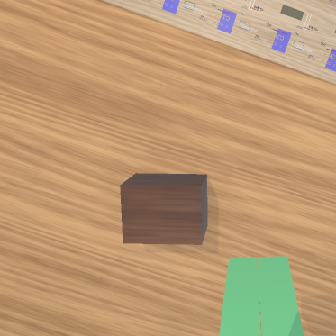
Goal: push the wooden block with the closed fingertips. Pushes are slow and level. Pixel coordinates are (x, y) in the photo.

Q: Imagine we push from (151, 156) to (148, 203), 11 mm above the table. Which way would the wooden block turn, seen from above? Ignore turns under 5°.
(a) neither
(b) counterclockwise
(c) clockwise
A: b
